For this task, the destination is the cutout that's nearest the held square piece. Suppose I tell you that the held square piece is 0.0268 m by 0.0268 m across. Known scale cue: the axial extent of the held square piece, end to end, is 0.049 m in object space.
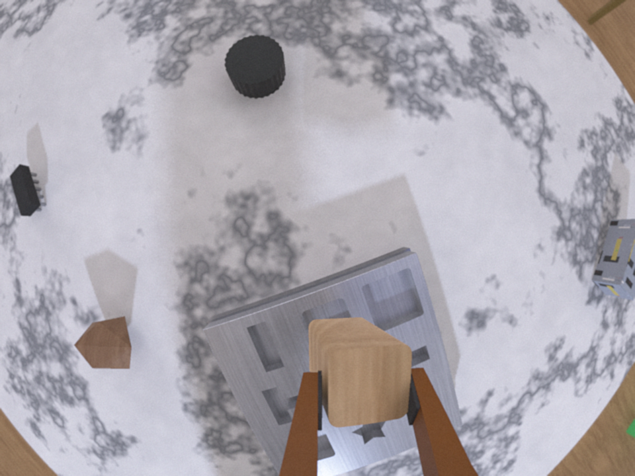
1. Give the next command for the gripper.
Tilt the held square piece's back end 7.2° left and 3.2° away from the camera, pivoting on its tip. Twist it 19.8° counterclockwise, as seen from its back end. Move the held square piece 1.2 mm left and 3.3 mm away from the camera. Then slide it straight in.
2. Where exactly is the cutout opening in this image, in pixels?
(329, 325)
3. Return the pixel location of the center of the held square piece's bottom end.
(338, 346)
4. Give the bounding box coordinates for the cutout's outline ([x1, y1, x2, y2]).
[299, 296, 359, 353]
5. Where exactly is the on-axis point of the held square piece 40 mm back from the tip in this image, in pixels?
(362, 377)
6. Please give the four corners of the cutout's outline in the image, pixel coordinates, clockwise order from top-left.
(299, 312), (344, 296), (359, 337), (315, 353)
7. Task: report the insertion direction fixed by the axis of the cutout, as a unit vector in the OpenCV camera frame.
[-0.04, 0.00, 1.00]
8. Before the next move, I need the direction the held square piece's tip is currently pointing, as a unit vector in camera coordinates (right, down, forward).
[-0.15, 0.08, 0.99]
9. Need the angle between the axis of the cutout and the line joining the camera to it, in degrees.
17.7°
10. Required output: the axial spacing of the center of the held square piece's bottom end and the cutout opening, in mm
44.5 mm
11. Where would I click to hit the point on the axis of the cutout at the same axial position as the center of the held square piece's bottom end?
(337, 353)
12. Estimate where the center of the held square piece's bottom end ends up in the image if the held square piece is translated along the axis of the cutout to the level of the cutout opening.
(330, 320)
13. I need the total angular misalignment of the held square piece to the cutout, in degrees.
7.9°
